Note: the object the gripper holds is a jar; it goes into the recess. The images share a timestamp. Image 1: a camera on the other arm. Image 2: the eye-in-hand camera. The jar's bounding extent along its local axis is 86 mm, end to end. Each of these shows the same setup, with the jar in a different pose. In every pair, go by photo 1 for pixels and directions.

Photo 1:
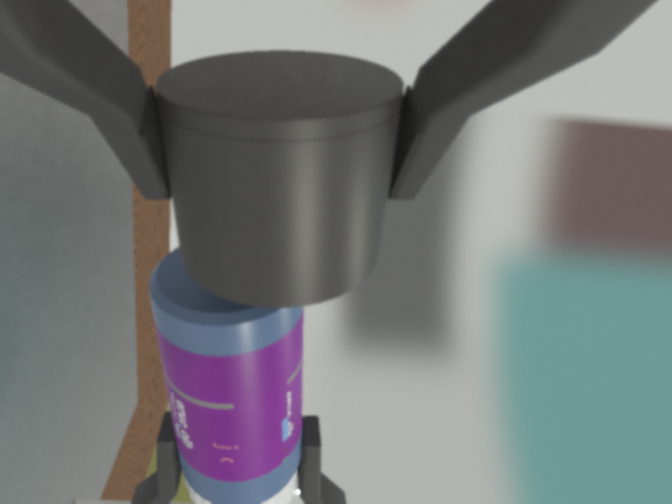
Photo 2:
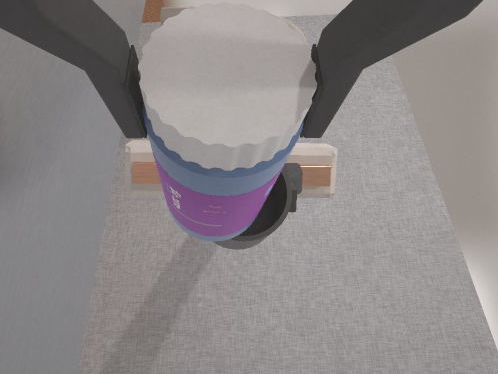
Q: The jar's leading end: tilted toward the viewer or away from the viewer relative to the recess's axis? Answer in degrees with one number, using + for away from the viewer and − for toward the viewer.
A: 4.6

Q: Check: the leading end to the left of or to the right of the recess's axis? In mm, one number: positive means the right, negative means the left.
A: -13
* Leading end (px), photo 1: [227, 266]
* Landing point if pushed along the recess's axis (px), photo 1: [223, 225]

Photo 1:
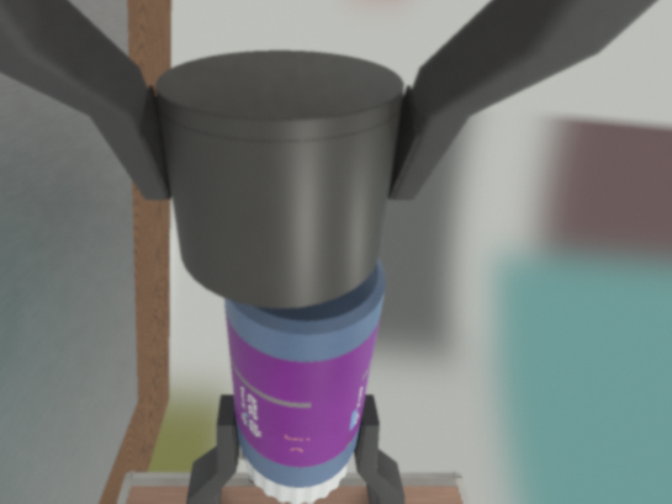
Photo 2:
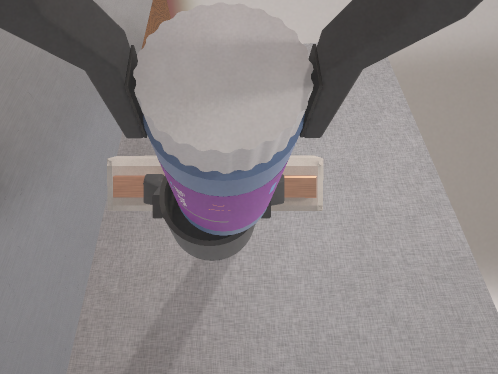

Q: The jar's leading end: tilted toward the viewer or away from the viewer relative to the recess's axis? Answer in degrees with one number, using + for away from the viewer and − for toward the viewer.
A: -3.0

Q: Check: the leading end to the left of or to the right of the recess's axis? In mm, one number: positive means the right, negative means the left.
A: 6
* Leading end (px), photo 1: [303, 264]
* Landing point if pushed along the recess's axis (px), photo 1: [304, 236]

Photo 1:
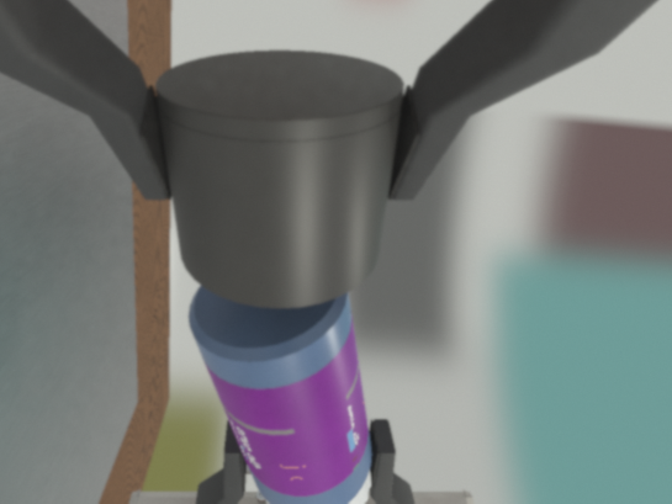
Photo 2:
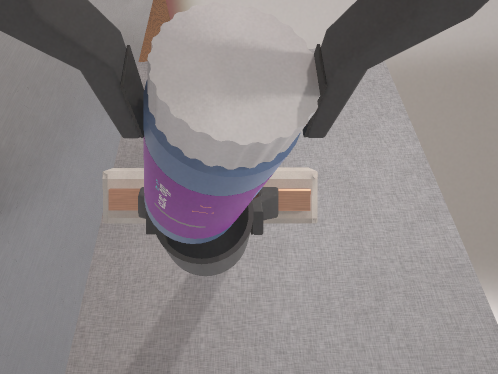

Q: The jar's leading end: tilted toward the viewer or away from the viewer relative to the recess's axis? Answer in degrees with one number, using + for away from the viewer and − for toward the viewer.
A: 0.3

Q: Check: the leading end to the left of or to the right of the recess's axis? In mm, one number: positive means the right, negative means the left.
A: -4
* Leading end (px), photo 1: [265, 289]
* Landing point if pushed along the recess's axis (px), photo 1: [264, 242]

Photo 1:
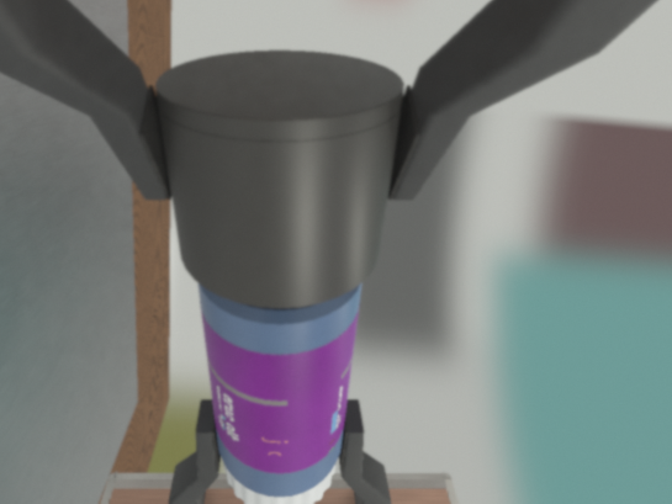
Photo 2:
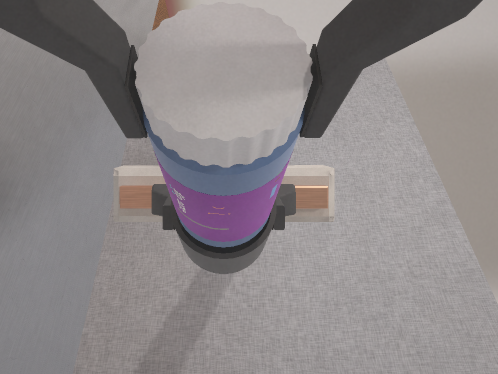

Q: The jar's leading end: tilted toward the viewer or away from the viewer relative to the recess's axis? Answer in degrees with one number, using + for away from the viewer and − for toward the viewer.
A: 0.0

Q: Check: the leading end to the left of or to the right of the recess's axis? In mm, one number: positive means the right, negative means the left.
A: 0
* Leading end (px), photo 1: [279, 256]
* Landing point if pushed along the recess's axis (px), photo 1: [279, 237]
